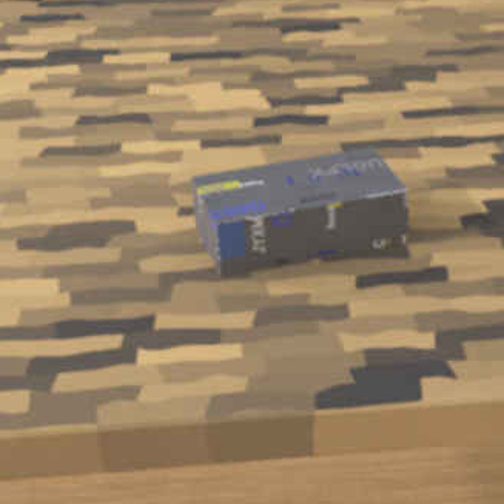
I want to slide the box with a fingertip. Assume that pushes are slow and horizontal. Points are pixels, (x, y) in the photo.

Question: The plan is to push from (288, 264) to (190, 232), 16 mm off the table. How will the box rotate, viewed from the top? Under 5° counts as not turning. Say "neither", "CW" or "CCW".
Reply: CW
